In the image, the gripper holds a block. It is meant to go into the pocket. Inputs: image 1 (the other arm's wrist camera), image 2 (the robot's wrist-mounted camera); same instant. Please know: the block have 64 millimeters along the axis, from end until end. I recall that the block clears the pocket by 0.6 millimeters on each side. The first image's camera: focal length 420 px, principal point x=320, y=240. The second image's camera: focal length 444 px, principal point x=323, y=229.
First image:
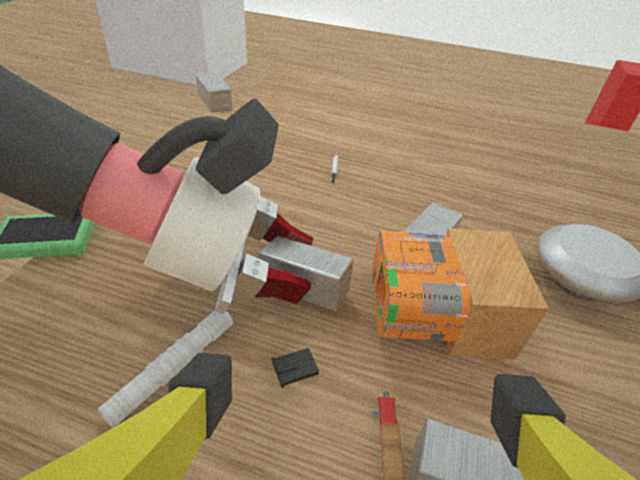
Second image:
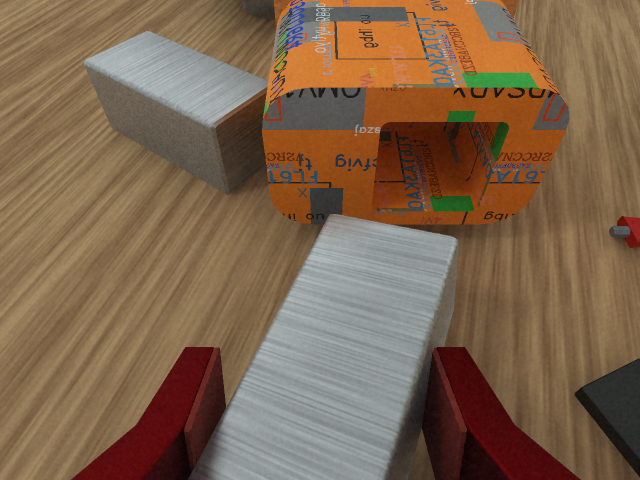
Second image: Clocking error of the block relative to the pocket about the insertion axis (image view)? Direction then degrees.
CCW 10.3 deg
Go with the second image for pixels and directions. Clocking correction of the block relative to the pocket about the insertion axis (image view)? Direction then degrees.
CW 10.3 deg
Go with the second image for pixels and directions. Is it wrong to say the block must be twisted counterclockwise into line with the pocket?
Yes
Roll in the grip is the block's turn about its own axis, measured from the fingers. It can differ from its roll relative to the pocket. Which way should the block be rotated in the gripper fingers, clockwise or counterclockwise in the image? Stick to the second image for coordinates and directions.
Clockwise
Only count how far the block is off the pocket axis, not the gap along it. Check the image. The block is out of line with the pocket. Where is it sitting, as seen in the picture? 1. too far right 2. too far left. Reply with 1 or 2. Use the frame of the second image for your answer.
2
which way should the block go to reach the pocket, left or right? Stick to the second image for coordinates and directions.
right
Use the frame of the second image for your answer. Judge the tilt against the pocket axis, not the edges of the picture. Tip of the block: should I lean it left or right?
Left.
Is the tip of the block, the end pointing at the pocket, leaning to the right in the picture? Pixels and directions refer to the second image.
Yes
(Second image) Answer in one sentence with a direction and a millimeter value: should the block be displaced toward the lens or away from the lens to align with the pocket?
It should be displaced 5.0 mm toward the lens.
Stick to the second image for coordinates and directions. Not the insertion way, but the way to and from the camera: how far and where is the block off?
5.0 mm too far from the camera
